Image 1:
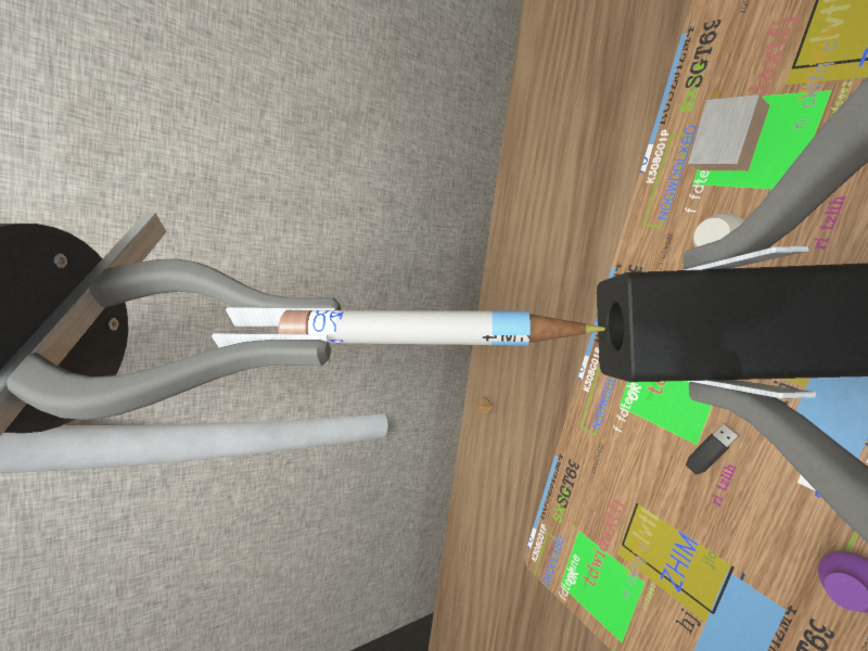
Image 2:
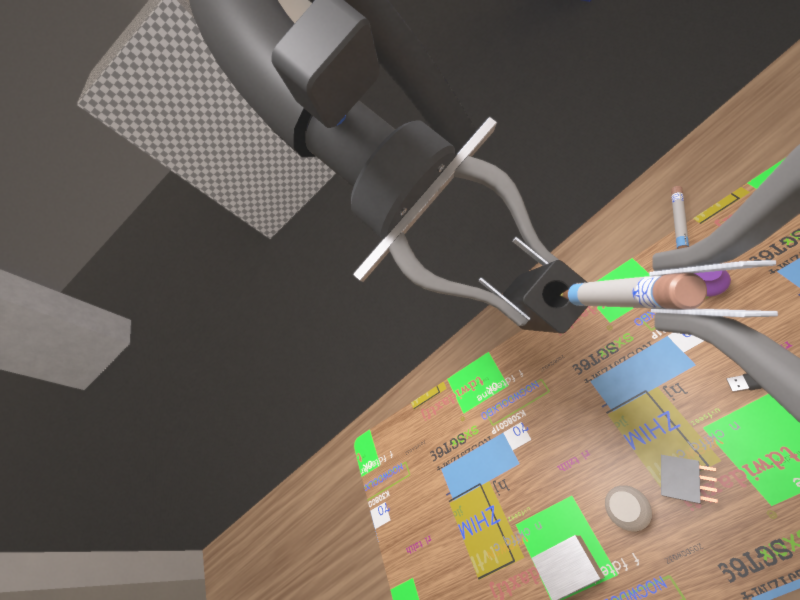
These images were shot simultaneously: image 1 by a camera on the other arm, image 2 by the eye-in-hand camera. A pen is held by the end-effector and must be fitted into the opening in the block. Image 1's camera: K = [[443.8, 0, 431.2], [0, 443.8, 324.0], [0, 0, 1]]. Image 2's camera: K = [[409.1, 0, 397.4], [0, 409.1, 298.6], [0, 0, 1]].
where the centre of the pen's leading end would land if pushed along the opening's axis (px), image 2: (559, 295)

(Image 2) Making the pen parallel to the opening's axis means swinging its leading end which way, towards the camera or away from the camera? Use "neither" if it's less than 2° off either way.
neither

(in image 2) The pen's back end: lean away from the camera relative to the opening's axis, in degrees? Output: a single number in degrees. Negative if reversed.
-1
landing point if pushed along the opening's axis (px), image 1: (612, 328)
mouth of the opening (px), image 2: (556, 294)

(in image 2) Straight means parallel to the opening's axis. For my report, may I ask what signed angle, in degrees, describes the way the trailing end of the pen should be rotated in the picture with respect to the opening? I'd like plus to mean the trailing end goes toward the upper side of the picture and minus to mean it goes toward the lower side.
+3°

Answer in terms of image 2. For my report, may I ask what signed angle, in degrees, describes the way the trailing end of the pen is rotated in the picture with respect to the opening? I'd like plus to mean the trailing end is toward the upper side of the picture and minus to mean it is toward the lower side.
-3°
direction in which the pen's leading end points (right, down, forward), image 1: [1.00, 0.01, -0.09]
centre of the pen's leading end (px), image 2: (561, 295)
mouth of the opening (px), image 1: (614, 326)
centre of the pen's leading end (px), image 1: (604, 328)
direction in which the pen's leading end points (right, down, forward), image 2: [0.04, 0.00, 1.00]
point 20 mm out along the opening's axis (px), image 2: (571, 291)
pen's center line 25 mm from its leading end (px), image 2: (580, 294)
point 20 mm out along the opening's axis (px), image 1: (547, 328)
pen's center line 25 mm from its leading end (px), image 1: (521, 328)

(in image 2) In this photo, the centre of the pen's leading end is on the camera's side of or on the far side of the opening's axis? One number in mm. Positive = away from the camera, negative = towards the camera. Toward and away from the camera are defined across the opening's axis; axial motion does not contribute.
1.5

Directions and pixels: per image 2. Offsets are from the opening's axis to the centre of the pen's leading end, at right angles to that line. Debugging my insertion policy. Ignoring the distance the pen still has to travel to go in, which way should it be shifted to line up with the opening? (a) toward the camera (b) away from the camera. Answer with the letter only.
a
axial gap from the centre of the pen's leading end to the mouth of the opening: 2.6 mm

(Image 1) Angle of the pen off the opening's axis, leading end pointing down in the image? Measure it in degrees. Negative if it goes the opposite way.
2
